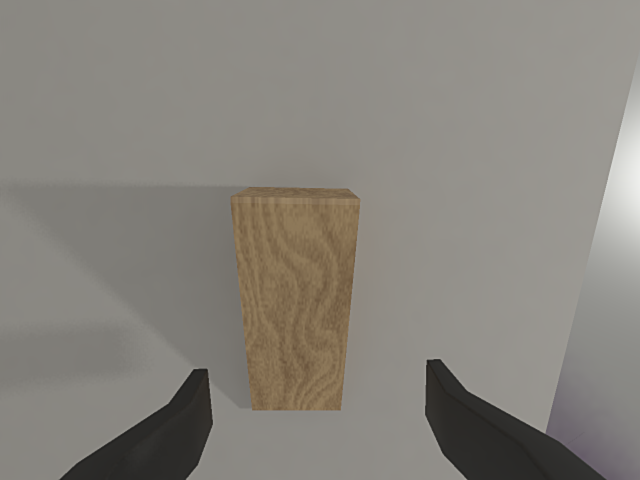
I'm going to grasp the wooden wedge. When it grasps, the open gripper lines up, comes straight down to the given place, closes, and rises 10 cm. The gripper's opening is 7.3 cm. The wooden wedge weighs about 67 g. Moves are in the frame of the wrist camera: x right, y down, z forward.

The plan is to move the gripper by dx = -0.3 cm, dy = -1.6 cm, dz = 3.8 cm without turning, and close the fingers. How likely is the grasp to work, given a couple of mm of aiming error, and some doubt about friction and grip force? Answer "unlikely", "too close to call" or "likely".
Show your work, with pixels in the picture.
Open fingertips: (227, 326) and (395, 319)
Their height above the table: 1.5 cm
Way in: clear.
The fingers overlap it by 1.2 cm from their tips.
Width at the pads: 4.3 cm
Once gripped, the pads press on it head-on.
Weight: about 67 g
Center of mass: (297, 281), 1.9 cm horizontally from the middle of where it's gripped
The pads can hold that.
Answer: likely
